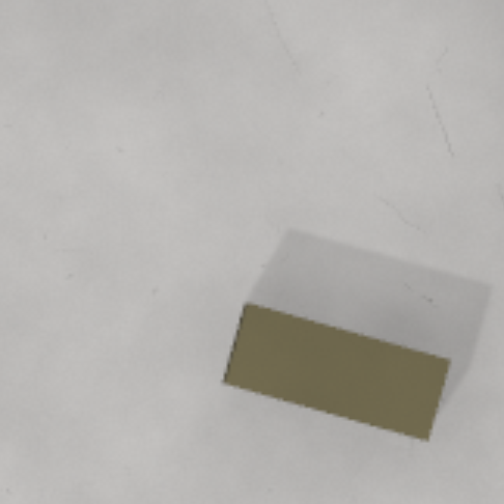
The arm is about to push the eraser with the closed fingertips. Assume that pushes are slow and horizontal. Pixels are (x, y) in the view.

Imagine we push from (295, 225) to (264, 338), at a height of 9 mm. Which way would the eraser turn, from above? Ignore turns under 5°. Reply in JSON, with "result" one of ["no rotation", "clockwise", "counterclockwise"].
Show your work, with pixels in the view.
In the view, it goes mostly down.
The center of mass is at (335, 371).
The push's line passes left of the center of mass.
Pushing down, left of the center of mass, turns it counterclockwise.
Answer: {"result": "counterclockwise"}
